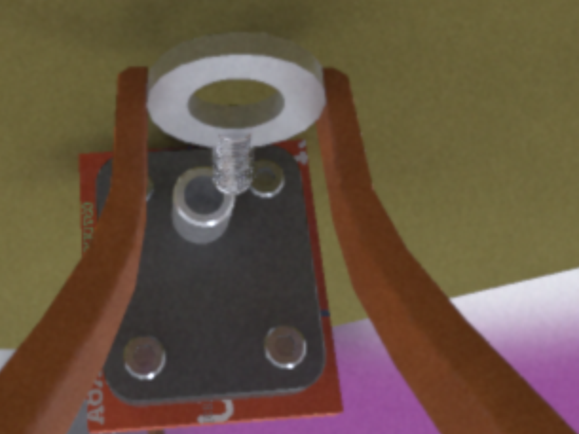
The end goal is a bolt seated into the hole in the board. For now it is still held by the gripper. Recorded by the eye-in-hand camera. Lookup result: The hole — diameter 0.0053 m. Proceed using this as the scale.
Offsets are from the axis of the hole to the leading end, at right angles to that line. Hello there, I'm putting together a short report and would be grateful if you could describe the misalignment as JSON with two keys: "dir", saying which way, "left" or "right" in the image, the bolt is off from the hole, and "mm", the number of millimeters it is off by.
{"dir": "right", "mm": 3}
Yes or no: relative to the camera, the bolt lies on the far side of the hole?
Yes
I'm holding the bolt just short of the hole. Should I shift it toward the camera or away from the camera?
I should shift it toward the camera.
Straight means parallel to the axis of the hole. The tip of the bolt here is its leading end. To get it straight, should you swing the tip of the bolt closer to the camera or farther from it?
farther
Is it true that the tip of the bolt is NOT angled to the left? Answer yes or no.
yes
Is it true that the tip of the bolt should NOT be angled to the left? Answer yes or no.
no
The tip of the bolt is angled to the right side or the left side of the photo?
It is angled to the right side.
